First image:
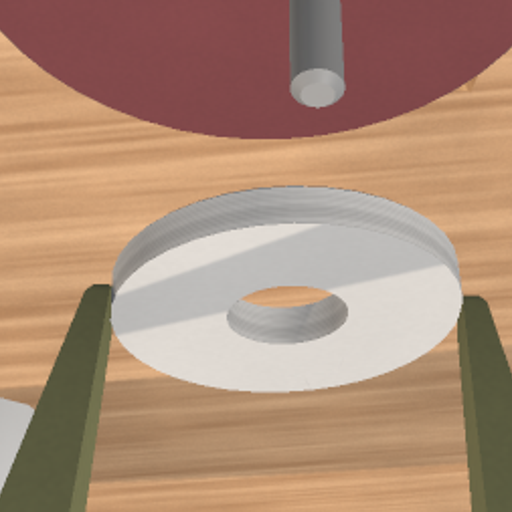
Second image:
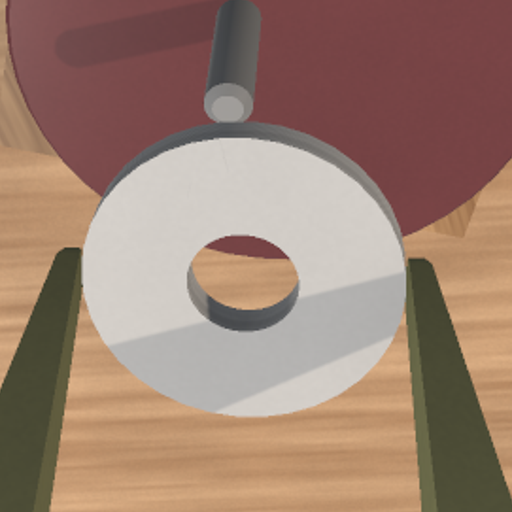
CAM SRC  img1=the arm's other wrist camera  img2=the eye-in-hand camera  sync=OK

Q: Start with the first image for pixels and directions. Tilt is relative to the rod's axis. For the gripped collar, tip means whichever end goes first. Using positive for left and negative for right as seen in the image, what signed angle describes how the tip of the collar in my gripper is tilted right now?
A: 2°
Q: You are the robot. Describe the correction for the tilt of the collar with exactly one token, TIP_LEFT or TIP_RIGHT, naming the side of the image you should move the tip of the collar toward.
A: TIP_RIGHT
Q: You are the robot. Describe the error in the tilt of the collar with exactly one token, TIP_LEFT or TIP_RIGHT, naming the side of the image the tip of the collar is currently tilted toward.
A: TIP_LEFT
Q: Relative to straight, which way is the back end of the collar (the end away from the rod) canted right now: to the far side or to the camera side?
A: Far side
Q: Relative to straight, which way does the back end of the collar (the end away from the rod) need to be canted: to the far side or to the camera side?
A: Camera side
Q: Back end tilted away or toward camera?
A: away
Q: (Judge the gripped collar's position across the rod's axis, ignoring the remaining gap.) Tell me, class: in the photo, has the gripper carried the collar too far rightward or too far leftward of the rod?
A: It has carried it too far leftward.
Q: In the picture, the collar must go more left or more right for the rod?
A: More right
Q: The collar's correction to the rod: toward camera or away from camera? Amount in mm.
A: Away from camera, 2.0 mm.
